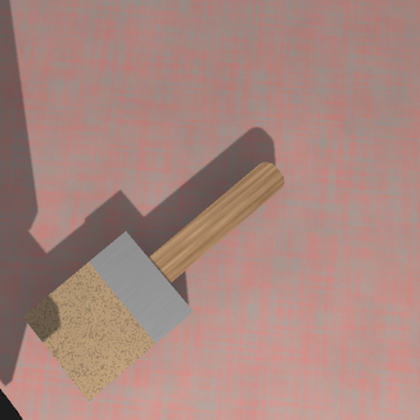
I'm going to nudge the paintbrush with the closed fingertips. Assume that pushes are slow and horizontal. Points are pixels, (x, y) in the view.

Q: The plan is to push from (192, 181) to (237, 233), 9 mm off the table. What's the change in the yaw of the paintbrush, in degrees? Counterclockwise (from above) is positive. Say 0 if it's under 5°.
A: -18
